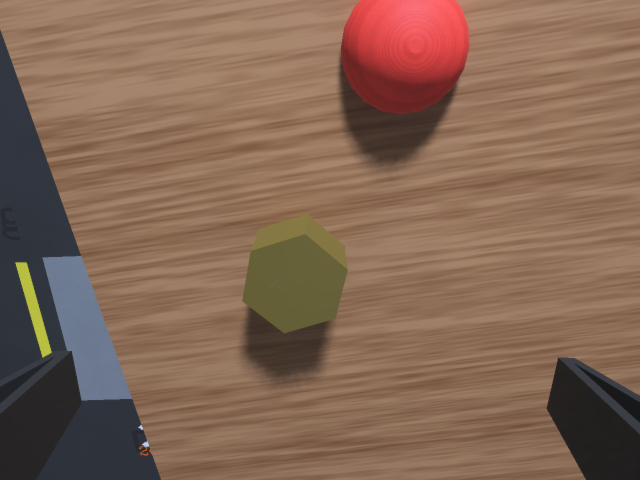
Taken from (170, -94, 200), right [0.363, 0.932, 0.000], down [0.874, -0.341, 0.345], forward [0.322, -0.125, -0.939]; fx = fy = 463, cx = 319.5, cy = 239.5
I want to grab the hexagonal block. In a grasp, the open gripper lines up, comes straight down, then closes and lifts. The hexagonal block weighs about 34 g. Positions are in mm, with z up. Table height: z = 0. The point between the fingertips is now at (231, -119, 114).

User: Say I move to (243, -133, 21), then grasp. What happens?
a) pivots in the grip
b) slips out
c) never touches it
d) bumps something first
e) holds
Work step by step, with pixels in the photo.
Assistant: Open fingertips: (170, 271) and (420, 275)
Their height above the table: 21 mm
Way in: clear.
The fingers overlap it by 7 mm from their tips.
Width at the pads: 42 mm
Once gripped, the pads press on it about 5° from head-on.
Weight: about 34 g
Center of mass: (295, 272), 2 mm horizontally from the middle of where it's gripped
The pads can hold that.
Answer: e
